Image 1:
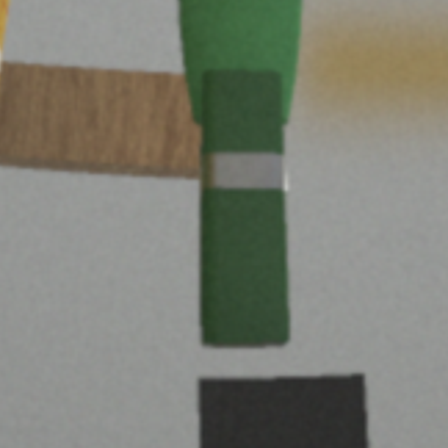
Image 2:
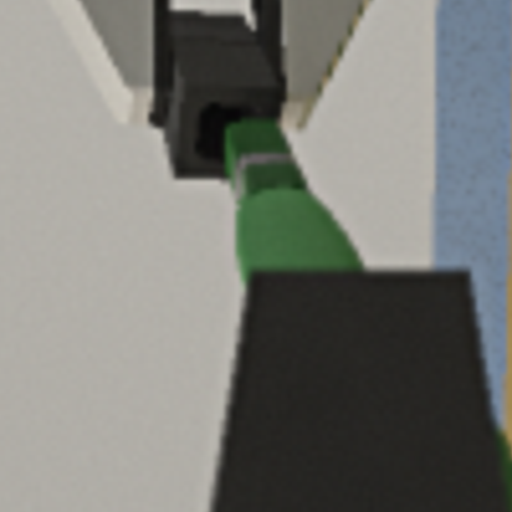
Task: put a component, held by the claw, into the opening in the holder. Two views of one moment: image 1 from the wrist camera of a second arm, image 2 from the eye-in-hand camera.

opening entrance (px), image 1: (281, 379)
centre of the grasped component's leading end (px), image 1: (244, 345)
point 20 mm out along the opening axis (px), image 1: (273, 104)
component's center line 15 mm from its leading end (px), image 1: (241, 140)
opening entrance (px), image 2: (227, 133)
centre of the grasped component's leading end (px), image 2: (252, 147)
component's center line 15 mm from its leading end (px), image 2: (273, 199)
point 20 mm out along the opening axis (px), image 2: (251, 201)
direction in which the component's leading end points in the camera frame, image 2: [-0.19, -0.18, 0.97]
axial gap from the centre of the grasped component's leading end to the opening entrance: 2.5 mm
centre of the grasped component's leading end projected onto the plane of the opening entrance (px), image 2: (249, 139)
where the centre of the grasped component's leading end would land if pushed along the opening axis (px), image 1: (245, 380)
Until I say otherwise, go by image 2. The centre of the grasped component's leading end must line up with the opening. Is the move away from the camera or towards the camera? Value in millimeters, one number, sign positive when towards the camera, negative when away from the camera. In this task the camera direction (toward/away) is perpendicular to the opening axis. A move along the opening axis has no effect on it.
1.6
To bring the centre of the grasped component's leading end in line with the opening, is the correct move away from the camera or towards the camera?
towards
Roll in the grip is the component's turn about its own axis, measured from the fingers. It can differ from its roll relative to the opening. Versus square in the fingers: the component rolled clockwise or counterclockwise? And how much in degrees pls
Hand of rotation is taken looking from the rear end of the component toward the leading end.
0.0°
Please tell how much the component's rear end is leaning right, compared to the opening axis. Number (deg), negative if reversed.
0.0
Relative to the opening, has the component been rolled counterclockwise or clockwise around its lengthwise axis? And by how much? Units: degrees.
6.3° counterclockwise
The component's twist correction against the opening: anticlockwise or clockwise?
The twist correction is clockwise.
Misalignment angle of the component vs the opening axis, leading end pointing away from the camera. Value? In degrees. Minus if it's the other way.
0.0
